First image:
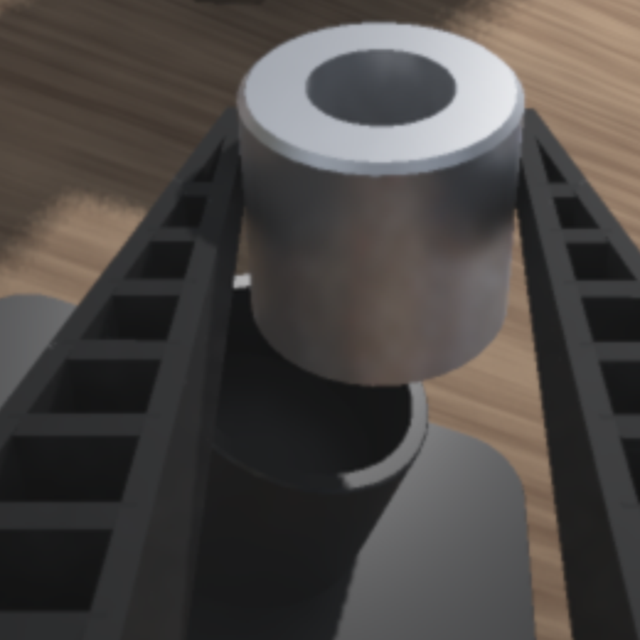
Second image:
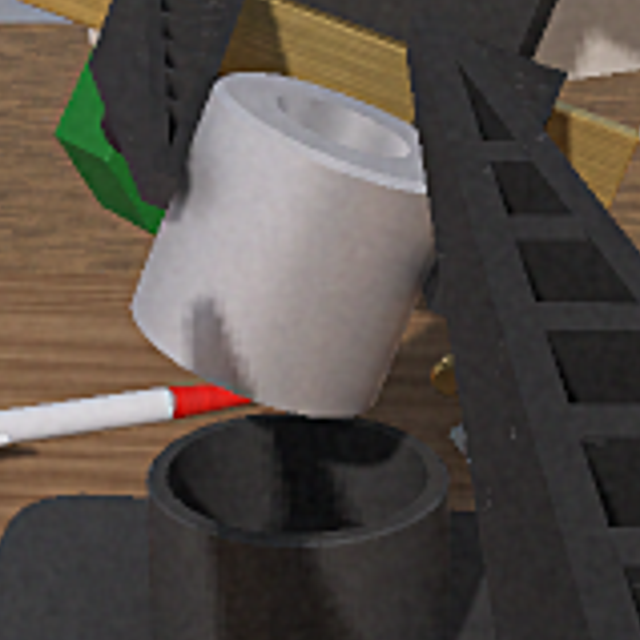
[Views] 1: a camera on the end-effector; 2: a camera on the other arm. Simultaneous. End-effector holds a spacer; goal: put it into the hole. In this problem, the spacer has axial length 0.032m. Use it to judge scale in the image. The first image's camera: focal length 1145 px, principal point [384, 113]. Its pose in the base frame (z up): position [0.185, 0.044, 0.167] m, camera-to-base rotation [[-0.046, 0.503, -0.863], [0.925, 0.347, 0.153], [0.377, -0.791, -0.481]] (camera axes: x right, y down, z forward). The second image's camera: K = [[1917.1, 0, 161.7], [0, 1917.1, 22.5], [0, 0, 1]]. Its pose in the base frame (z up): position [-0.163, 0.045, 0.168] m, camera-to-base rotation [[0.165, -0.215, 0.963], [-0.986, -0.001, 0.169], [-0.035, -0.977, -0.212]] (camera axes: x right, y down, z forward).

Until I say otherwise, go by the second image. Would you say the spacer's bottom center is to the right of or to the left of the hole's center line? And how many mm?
left, 5 mm

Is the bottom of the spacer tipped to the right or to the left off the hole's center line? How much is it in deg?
left, 22 degrees

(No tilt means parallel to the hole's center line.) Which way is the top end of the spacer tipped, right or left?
It's tipped right.

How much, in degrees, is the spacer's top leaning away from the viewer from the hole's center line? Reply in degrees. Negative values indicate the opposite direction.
-1

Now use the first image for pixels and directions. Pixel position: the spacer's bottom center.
[379, 292]

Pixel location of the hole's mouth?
[299, 372]

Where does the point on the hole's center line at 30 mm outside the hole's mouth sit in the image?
[381, 208]

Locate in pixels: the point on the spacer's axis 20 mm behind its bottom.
[380, 167]

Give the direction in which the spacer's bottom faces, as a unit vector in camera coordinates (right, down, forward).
[-0.01, 0.85, 0.53]

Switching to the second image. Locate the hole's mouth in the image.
[296, 472]

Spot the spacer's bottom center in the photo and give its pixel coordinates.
[254, 346]

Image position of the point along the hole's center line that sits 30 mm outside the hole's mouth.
[291, 252]

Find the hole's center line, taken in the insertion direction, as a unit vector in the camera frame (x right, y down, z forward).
[0.03, 0.98, 0.21]

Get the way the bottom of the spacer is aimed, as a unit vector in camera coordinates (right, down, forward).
[-0.34, 0.91, 0.23]

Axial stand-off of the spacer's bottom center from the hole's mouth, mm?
17 mm

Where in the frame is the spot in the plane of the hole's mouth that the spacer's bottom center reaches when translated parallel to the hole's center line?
[257, 471]

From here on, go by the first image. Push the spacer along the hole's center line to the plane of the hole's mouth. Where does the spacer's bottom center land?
[333, 381]

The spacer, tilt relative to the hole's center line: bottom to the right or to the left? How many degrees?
right, 21 degrees

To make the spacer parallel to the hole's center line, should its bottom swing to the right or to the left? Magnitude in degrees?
left, 21 degrees
